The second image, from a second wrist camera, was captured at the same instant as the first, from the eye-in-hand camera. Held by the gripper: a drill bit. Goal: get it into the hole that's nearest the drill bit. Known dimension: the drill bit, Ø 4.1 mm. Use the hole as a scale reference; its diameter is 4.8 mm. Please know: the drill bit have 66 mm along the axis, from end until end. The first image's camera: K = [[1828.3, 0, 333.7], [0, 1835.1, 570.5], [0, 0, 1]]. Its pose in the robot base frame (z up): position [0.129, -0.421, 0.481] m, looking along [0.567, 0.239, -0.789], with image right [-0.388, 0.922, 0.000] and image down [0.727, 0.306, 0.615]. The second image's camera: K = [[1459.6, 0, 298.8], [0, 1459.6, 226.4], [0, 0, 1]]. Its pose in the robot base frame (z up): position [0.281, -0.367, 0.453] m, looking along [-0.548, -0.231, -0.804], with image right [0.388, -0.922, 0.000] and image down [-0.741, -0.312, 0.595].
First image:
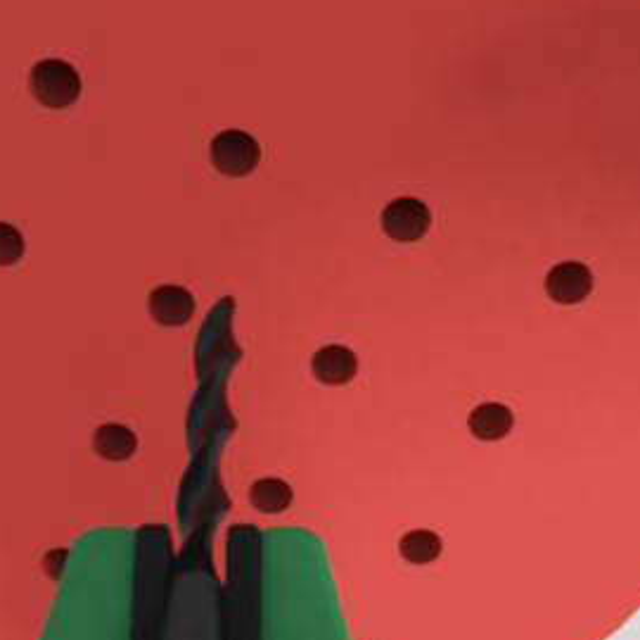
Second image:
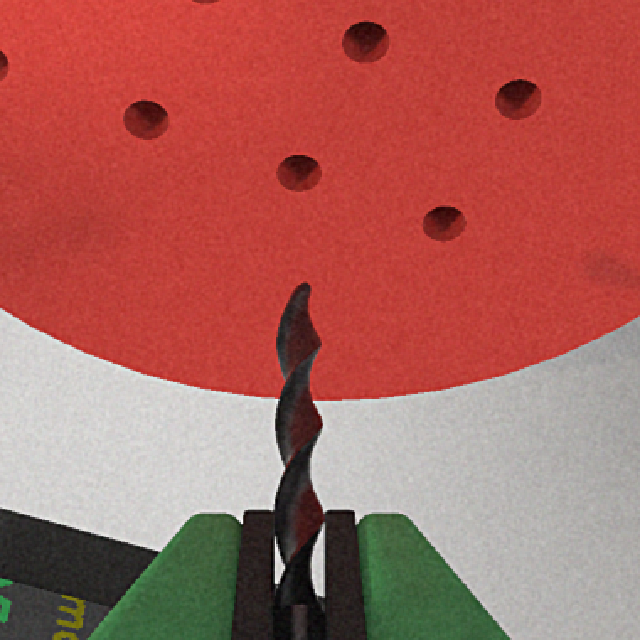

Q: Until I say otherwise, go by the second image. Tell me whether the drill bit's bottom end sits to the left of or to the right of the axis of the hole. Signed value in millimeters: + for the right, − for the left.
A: 0.0
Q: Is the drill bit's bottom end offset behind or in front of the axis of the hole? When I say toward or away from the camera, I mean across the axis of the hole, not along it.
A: in front
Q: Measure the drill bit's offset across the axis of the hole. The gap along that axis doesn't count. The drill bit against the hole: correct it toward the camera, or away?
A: away
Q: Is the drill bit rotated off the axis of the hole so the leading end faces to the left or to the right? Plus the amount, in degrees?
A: 0°
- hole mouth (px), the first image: [234, 153]
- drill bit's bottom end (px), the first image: [222, 315]
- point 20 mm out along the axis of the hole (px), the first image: [224, 258]
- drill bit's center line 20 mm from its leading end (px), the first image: [209, 452]
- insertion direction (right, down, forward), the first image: [0.00, -0.61, 0.79]
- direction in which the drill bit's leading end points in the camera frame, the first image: [0.00, -0.61, 0.79]
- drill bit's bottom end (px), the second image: [299, 298]
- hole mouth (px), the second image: [299, 173]
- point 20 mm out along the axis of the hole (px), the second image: [299, 291]
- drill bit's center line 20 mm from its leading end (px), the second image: [299, 454]
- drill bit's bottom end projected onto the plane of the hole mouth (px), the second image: [299, 151]
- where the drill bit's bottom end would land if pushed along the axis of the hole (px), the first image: [235, 181]
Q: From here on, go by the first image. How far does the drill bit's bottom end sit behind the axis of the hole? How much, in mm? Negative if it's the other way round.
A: +2.8
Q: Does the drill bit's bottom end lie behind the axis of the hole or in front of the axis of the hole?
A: behind
